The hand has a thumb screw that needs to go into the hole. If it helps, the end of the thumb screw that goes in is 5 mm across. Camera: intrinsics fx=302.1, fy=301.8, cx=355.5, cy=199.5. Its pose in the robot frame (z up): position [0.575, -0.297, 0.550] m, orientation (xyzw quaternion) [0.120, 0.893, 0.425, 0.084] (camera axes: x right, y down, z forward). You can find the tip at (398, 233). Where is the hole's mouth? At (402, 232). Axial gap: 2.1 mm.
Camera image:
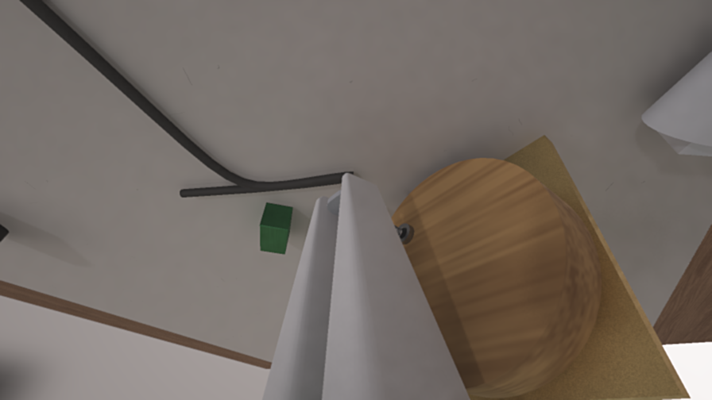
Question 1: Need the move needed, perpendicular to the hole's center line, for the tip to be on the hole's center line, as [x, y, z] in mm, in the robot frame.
[-0.4, -0.3, -0.8]
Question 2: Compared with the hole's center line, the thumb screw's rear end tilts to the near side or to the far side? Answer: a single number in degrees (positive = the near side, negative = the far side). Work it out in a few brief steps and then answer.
If it were straight, the thumb screw would be seen about 54° from end-on
It's seen about 52° from end-on
Its rear end leans 54 - 52 = 2° to the near side, so its tip points to the far side
=> 2
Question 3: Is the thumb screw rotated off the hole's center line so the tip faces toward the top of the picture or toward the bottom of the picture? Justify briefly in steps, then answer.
Tip at (398, 233)
30 mm back along its center line: (352, 207)
If it were straight, that would be at (350, 209)
The difference has a component of 3.4 px toward the top of the picture
At about 2.19 px/mm, that's 3.4 / 2.19 = 1.6 mm
Its rear end leans asin(1.6 / 30) = 3° that way, so its tip points toward the bottom of the picture
=> Down
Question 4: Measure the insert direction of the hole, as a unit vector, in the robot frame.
[-0.59, 0.80, 0.00]
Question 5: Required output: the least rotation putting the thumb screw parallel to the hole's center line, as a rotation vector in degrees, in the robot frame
[-1, 0, 4]
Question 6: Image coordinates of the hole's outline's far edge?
(399, 231)
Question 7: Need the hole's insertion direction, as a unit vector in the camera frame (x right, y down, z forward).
[0.80, 0.41, 0.44]
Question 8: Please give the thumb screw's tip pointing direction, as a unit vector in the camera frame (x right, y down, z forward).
[0.76, 0.44, 0.48]
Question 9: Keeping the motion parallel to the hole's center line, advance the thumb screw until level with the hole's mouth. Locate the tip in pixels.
(401, 234)
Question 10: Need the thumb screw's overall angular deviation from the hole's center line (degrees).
4°
